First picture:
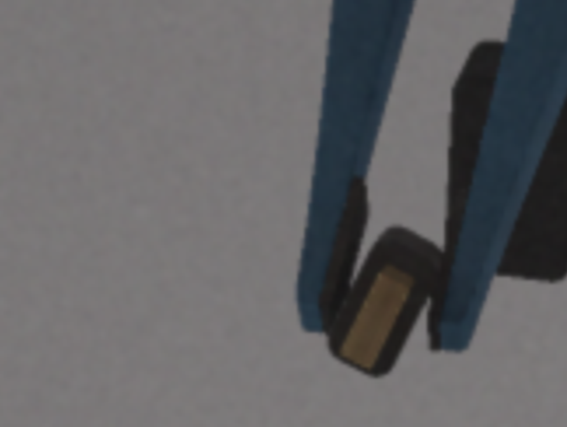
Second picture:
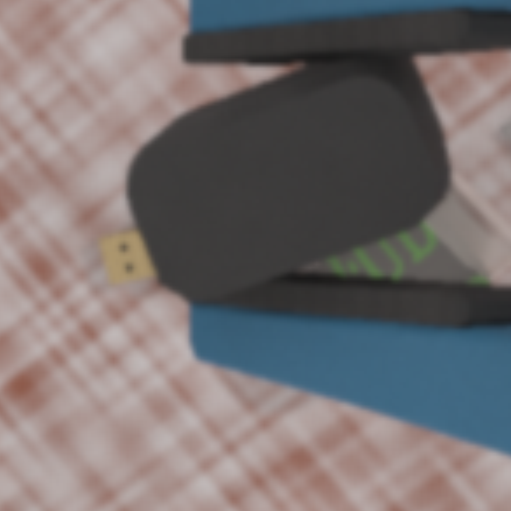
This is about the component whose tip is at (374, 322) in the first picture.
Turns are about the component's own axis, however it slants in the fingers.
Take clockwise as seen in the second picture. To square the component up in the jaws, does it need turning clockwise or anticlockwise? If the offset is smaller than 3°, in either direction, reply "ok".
clockwise
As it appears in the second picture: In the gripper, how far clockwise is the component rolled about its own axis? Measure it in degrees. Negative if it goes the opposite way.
-21
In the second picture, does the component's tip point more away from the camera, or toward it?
away
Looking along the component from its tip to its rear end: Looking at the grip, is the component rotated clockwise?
yes
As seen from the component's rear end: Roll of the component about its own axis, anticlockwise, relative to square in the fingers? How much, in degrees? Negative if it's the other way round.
+21
